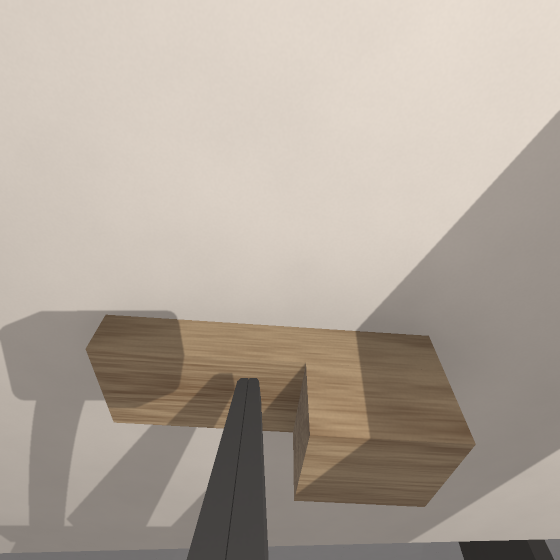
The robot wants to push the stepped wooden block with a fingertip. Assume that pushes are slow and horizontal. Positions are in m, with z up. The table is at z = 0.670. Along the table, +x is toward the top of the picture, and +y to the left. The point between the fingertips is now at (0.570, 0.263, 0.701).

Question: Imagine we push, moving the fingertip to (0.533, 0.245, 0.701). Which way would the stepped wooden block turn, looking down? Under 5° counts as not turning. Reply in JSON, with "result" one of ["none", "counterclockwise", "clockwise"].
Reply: {"result": "none"}

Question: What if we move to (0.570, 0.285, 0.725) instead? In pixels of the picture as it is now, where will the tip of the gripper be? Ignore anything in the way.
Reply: (139, 478)

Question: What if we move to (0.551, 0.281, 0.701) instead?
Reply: (193, 422)

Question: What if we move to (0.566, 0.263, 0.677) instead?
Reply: (256, 332)
